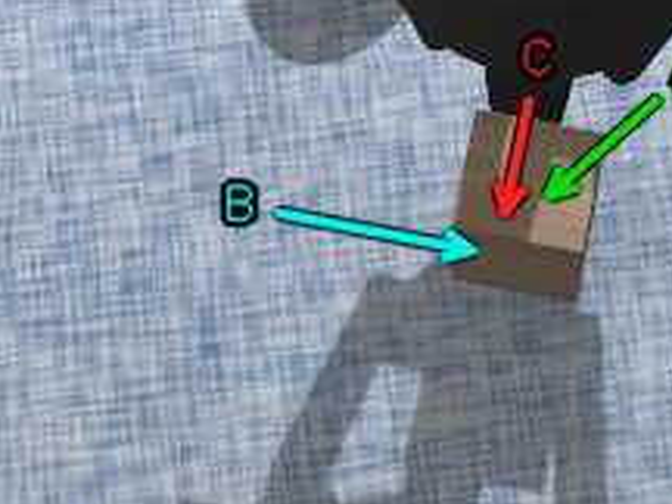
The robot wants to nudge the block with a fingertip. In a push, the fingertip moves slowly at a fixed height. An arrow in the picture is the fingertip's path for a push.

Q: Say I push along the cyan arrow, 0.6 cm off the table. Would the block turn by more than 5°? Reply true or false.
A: true
